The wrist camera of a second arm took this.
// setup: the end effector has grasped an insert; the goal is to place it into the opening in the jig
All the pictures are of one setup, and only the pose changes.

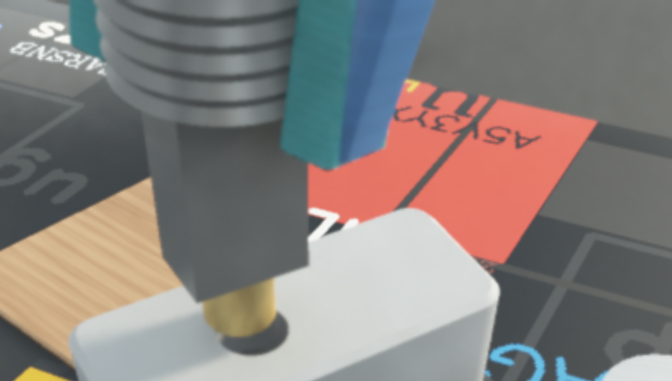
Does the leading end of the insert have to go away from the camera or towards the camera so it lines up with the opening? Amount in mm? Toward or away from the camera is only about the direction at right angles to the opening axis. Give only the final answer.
towards, 1 mm
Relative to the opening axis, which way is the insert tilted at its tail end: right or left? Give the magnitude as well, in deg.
right, 1°
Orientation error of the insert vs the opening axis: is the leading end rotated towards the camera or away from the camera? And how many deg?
towards, 3°
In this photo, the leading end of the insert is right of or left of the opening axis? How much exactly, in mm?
left, 2 mm
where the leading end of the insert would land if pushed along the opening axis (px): (240, 324)

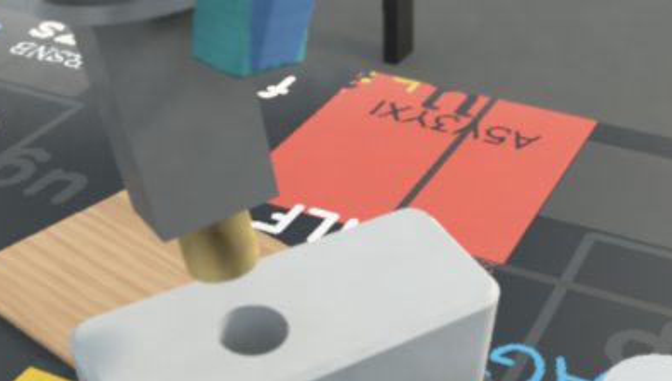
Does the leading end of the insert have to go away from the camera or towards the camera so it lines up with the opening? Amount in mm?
towards, 4 mm
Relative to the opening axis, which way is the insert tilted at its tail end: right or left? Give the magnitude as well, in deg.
left, 9°
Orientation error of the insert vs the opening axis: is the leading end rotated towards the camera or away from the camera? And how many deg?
towards, 10°
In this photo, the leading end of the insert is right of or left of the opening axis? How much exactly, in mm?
left, 3 mm
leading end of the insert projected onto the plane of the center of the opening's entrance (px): (229, 313)

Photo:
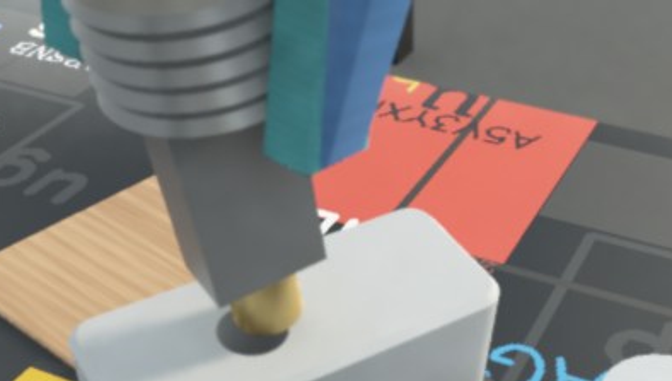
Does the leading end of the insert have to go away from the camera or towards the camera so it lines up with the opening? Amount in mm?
towards, 3 mm
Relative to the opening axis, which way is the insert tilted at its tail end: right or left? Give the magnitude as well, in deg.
left, 8°
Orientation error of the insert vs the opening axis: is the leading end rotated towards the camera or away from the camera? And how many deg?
towards, 2°
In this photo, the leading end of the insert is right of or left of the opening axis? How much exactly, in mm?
right, 3 mm
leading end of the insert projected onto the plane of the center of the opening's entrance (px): (269, 316)

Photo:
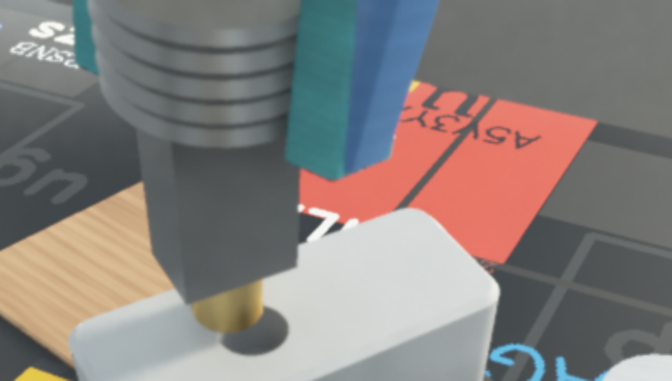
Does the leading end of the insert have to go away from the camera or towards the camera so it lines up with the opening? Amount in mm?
towards, 4 mm
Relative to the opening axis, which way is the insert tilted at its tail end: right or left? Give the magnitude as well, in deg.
right, 2°
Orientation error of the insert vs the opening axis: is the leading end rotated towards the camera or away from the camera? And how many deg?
away, 2°
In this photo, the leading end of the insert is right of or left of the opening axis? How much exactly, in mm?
left, 3 mm
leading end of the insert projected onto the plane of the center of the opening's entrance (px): (228, 314)

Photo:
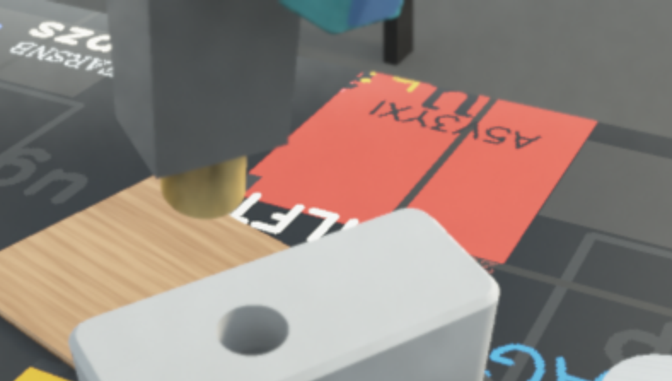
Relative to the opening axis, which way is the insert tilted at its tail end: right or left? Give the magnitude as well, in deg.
right, 5°
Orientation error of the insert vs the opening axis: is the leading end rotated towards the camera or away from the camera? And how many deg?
away, 6°
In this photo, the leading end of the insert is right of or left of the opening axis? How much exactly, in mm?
left, 5 mm
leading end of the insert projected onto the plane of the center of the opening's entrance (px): (219, 328)

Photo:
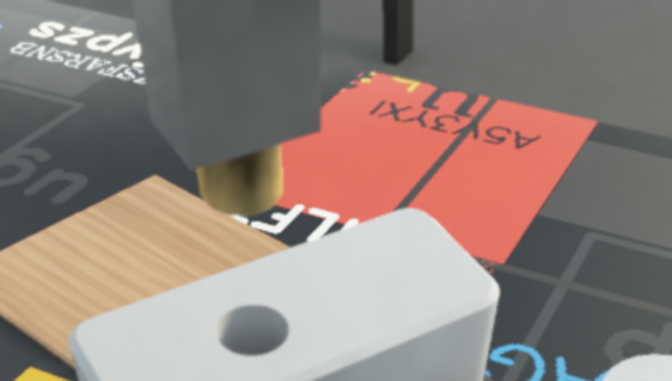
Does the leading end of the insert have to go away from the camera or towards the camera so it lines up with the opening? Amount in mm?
0 mm
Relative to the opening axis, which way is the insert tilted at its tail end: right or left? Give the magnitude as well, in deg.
0°
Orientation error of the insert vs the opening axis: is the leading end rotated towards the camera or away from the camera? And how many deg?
0°
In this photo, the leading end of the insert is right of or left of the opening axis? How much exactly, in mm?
0 mm
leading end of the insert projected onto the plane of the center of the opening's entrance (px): (252, 329)

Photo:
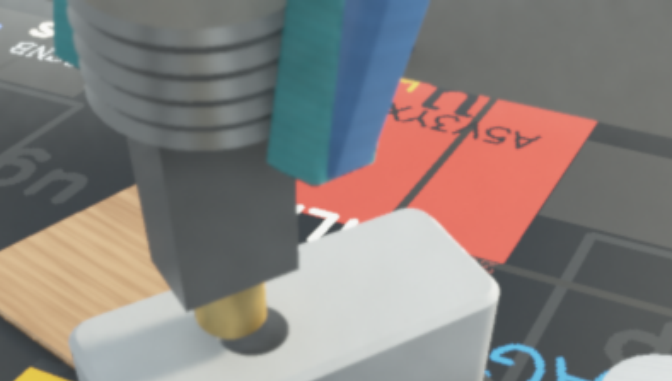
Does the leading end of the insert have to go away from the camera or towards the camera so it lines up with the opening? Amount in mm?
towards, 1 mm
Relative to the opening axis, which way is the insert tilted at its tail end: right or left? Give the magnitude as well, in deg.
left, 1°
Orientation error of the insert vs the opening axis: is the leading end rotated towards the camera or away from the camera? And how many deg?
away, 2°
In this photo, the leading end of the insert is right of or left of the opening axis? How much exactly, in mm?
left, 3 mm
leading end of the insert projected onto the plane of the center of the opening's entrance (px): (232, 325)

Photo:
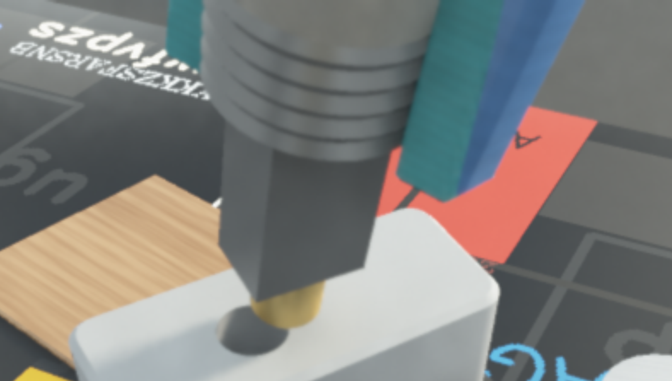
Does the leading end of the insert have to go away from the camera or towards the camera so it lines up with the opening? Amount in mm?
towards, 2 mm
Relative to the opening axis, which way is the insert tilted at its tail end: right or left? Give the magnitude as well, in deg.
right, 7°
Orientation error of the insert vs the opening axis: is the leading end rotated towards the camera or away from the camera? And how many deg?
away, 6°
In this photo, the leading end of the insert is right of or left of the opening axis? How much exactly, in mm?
right, 5 mm
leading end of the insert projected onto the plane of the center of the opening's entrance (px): (286, 321)
